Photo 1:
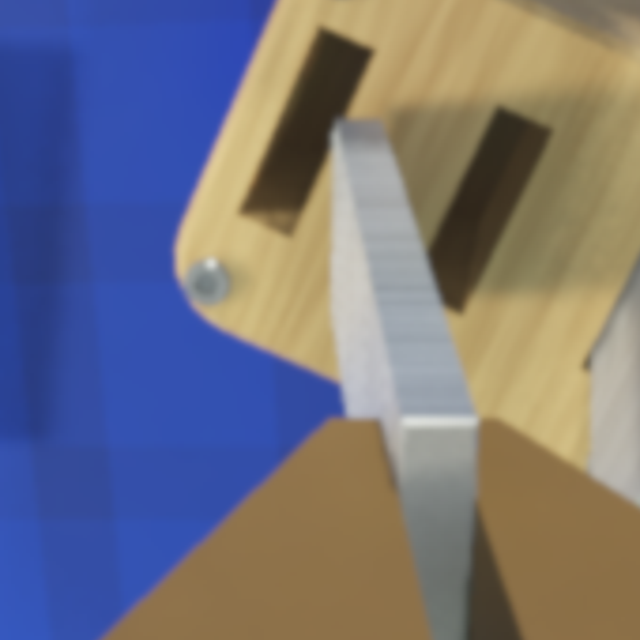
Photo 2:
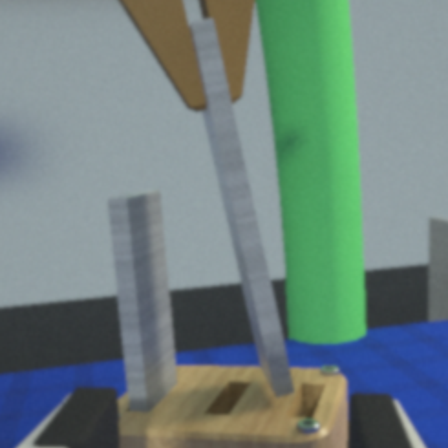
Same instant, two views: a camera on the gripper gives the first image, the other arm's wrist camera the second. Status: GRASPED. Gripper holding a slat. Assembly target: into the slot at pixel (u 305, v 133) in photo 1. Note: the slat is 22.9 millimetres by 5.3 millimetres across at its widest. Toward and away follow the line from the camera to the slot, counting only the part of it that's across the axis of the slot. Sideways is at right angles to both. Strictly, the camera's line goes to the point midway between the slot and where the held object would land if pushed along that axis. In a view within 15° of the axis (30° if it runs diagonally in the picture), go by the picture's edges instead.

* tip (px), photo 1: (355, 215)
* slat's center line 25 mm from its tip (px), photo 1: (369, 278)
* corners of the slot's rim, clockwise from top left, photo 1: (319, 24), (376, 49), (291, 239), (236, 214)
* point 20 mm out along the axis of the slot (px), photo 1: (280, 178)
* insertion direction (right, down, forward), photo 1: [0.16, -0.31, 0.94]
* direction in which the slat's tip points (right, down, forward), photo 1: [0.00, -0.30, 0.95]
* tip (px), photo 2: (277, 380)
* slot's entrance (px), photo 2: (306, 399)
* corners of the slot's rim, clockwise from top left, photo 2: (301, 383), (325, 384), (312, 418), (285, 417)
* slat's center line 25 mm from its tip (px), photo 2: (258, 297)
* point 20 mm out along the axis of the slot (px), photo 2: (303, 329)
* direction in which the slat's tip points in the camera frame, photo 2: [0.21, 0.94, 0.27]
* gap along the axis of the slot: 3 mm
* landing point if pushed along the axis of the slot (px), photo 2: (277, 391)
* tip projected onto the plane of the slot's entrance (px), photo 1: (358, 207)

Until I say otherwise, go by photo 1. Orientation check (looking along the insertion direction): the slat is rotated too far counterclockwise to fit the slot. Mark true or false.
True

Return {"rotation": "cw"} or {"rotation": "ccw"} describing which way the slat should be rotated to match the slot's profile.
{"rotation": "cw"}

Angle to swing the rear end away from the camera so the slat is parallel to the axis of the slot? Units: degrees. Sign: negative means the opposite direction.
5

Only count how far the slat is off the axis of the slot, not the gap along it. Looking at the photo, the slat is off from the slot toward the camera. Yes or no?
No

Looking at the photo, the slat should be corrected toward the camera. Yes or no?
Yes

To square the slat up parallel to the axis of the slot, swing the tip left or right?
right

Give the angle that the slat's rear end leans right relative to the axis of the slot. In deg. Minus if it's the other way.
8

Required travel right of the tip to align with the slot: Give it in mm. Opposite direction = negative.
-9

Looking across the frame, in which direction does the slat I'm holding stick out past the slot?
To the right.
